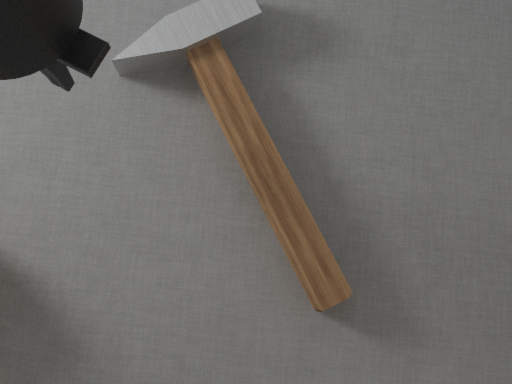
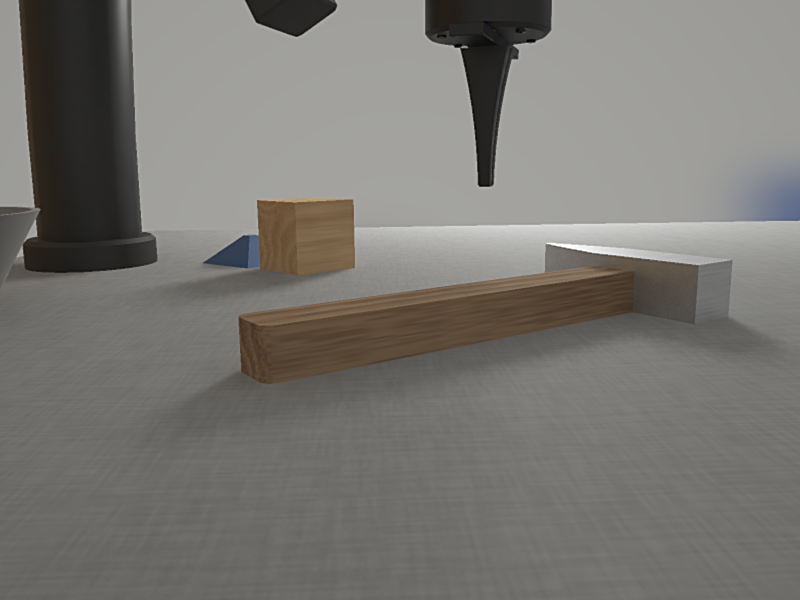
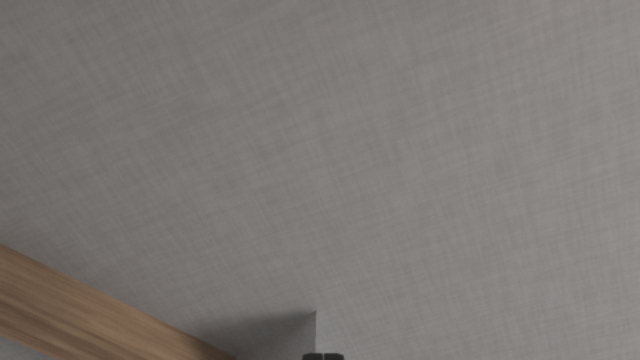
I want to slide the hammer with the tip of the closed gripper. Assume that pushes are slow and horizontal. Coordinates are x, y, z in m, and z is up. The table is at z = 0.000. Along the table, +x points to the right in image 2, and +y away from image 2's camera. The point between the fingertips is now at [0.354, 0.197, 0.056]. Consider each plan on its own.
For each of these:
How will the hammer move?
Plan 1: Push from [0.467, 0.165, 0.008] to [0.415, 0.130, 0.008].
It slides along with almost no turn.
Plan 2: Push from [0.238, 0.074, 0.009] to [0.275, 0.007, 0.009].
It slides, and turns counterclockwise by about 10° (seen from above).
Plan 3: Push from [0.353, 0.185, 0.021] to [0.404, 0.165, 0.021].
It slides, and turns clockwise by about 15° (seen from above).
